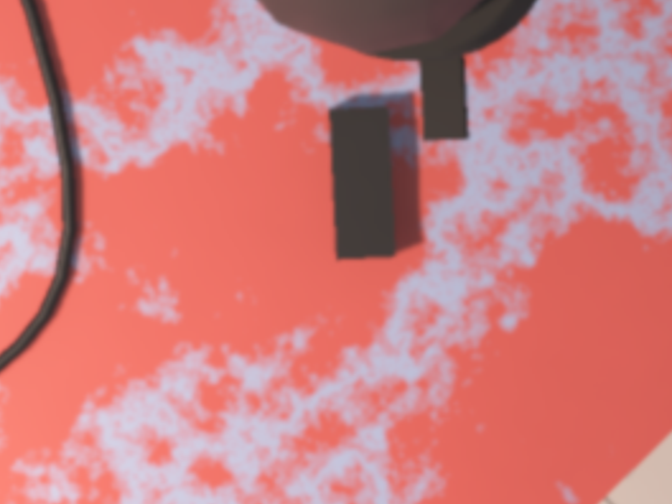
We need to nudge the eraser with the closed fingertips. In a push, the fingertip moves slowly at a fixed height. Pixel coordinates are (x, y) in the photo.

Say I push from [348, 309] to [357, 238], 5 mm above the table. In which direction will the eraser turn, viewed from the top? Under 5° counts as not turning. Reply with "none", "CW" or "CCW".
none
